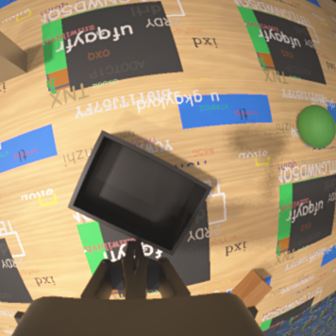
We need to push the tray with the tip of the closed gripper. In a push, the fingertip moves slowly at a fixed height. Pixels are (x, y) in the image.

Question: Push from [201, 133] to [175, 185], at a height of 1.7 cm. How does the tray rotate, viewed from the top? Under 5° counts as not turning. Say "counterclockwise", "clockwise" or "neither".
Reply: clockwise
